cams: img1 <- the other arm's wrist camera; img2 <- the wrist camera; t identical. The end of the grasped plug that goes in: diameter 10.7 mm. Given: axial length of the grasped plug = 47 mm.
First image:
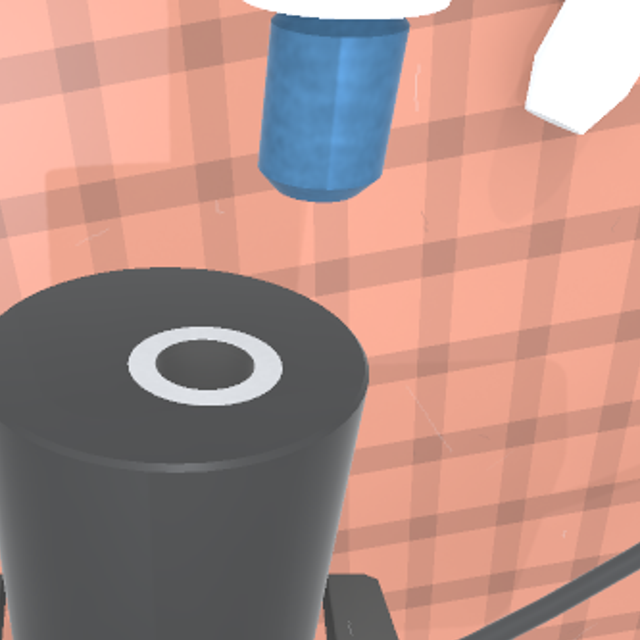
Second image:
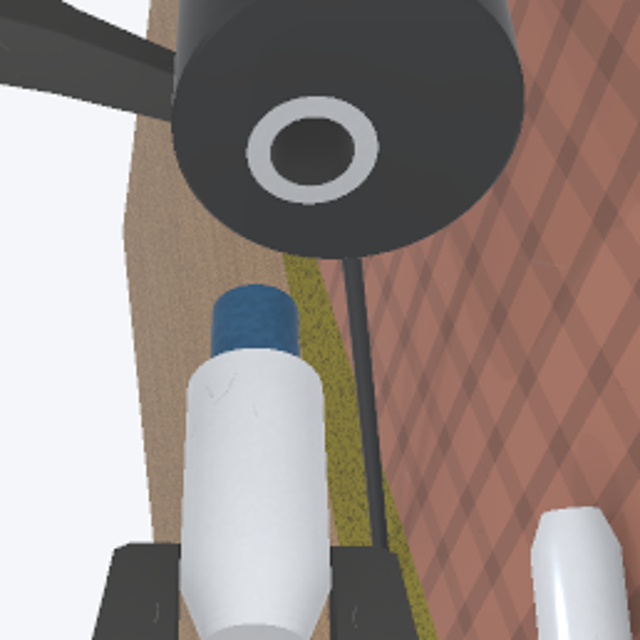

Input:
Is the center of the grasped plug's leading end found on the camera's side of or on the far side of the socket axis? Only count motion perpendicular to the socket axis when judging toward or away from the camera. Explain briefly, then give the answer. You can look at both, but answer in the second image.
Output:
The second image: tip at (255, 305), socket at (312, 152)
The first image: tip at (316, 186), socket at (204, 363)
Let g be the gap along the axis, d the offset away from the second image's camera, and s the offset to the right in the second image
s ≈ -7.6 mm
In the second image it looks 17.6 mm out along the axis: 0.63 g + 0.78 d + 0.03 s = 17.6
In the first image it looks 8.9 mm across the axis (right is positive): 0.92 d - 0.39 s = 8.9
Solving: g = 20.3 mm, d = 6.5 mm
=> far side
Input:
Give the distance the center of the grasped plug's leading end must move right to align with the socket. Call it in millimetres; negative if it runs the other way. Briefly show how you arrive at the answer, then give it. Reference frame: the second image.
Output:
Tip at (255, 305), socket at (312, 152)
Gap along the axis ≈ 20.5 mm
Pushed straight in, it lands at (255, 194)
Its miss has a component of 58.0 px left
Scale that way ≈ 7.61 px/mm
Offset = 58.0 / 7.61 = 7.6 mm
=> 7.6
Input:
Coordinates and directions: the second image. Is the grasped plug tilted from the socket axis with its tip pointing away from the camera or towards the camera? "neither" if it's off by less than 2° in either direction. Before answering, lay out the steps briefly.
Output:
Tip at (255, 305)
30 mm back along its center line: (255, 506)
If it were straight, that would be at (255, 506)
The difference has a component of 0.0 px towards the camera
At about 5.0 px/mm, that's 0.0 / 5.0 = 0.0 mm
Its tail end leans asin(0.0 / 30) = 0° that way
=> neither
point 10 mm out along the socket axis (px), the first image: (210, 275)
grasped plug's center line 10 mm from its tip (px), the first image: (335, 56)
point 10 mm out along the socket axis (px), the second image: (314, 205)
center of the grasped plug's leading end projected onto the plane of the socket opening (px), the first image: (288, 389)
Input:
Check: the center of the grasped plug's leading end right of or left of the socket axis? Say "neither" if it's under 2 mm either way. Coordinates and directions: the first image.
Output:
right
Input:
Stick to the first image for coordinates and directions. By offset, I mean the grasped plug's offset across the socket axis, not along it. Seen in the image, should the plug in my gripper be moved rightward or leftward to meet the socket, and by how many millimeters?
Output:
Leftward, 9.2 mm
